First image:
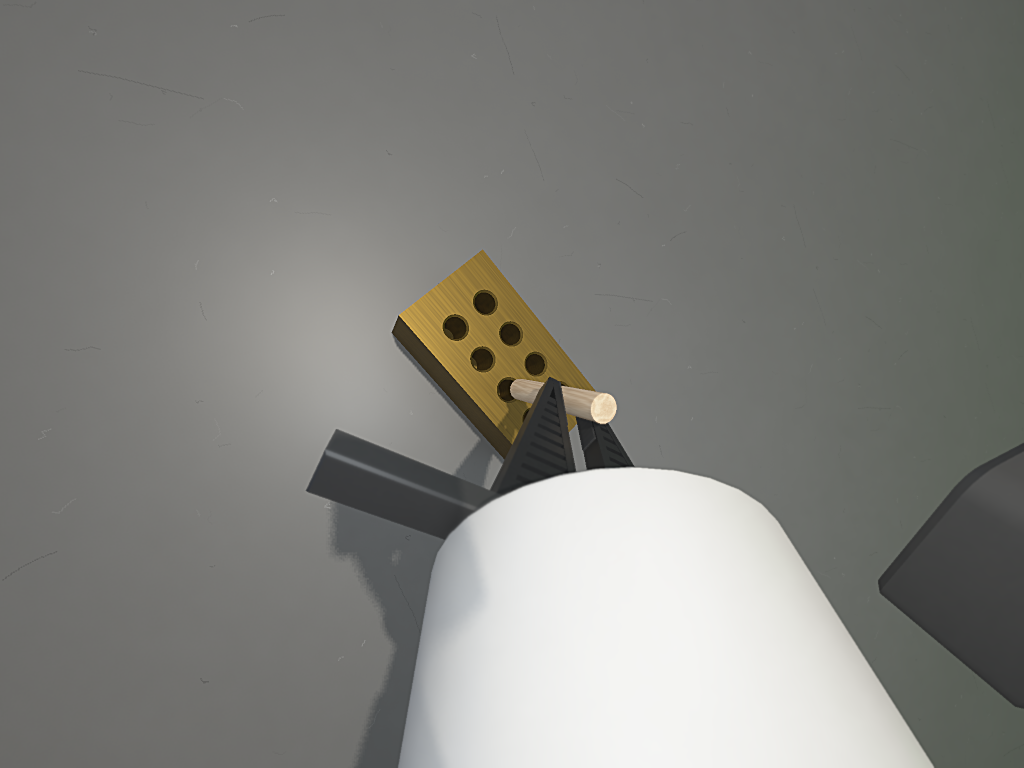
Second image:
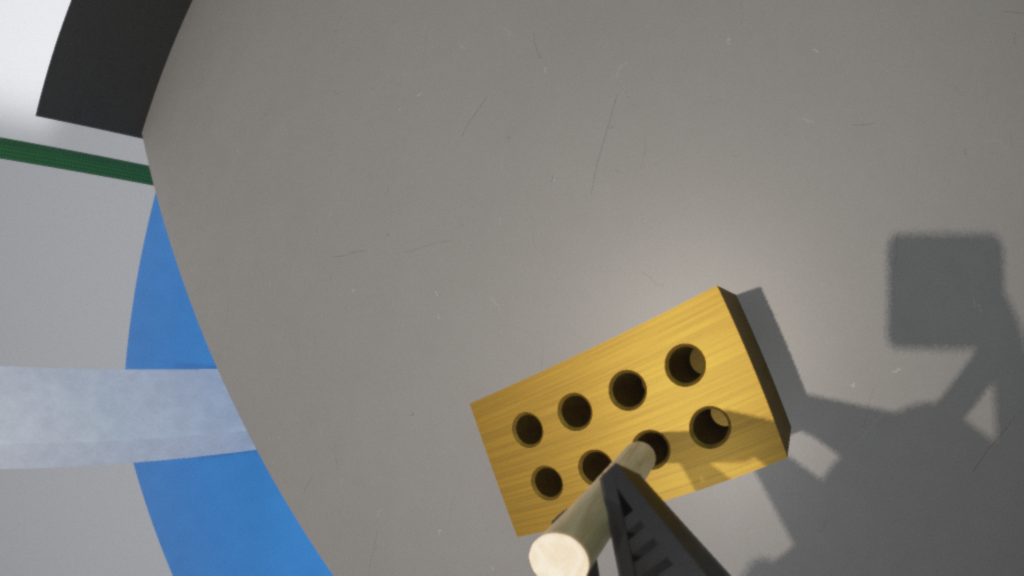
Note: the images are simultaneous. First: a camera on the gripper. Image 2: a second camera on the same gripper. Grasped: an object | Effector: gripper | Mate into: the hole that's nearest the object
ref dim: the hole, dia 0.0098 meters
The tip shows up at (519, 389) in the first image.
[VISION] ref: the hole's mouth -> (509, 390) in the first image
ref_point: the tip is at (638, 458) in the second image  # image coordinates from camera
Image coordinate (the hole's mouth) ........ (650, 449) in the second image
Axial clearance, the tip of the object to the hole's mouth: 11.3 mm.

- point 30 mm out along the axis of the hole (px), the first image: (536, 385)
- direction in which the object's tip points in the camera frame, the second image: [0.43, 0.08, 0.90]
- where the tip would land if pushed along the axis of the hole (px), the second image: (652, 448)
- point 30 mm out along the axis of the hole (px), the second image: (607, 480)
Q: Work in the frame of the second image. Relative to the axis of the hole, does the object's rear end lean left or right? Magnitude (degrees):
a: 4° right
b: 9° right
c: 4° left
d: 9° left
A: b
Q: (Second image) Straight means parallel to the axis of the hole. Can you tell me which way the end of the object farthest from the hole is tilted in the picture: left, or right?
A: Right
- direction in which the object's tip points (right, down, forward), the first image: [-0.39, -0.08, 0.92]
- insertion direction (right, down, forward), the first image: [-0.35, 0.07, 0.93]
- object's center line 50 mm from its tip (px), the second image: (578, 536)
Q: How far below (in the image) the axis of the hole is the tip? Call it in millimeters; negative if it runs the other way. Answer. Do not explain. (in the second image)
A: -1
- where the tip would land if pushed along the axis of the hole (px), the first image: (510, 390)
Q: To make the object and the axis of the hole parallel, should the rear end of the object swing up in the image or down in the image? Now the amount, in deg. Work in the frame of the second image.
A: 0°
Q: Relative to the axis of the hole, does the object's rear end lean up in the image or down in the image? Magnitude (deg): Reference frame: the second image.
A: 0°
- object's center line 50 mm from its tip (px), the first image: (586, 404)
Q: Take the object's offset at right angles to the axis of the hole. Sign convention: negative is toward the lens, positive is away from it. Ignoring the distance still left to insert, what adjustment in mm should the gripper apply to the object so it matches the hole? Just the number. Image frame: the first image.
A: -1
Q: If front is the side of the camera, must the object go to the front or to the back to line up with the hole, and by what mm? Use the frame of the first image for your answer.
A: To the front, 1 mm.
